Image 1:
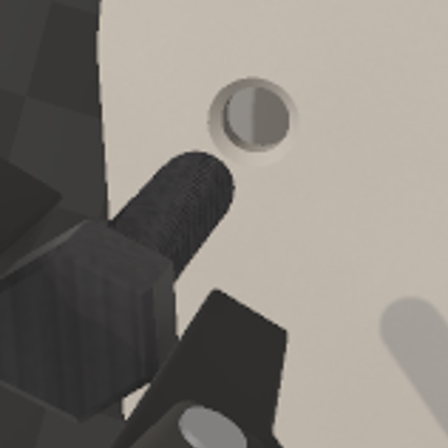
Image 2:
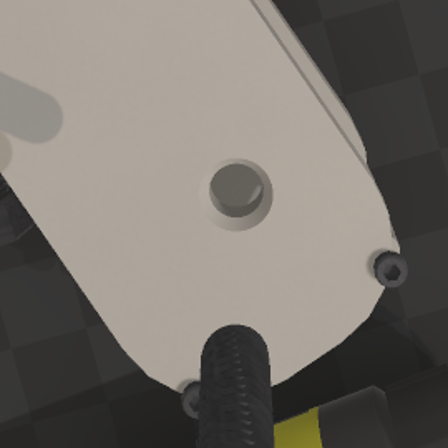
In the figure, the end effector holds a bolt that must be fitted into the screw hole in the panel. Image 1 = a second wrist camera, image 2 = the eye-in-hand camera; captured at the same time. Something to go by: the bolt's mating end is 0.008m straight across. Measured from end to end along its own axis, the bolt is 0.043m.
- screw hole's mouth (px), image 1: x=253, y=122
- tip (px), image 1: x=197, y=187
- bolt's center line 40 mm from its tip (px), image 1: x=79, y=325
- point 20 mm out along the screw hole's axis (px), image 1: x=220, y=161
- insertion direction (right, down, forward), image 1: [-0.01, -0.18, 0.98]
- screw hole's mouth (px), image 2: x=236, y=194
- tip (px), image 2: x=235, y=356
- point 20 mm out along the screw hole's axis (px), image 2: x=236, y=262
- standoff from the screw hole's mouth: 36.8 mm
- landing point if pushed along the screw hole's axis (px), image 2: x=235, y=207
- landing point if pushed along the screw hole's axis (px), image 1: x=262, y=110

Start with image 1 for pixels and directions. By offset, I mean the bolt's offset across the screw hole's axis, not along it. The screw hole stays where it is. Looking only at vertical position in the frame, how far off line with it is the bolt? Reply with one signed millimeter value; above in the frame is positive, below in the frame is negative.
+1.6 mm

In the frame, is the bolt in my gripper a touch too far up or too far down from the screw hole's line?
up
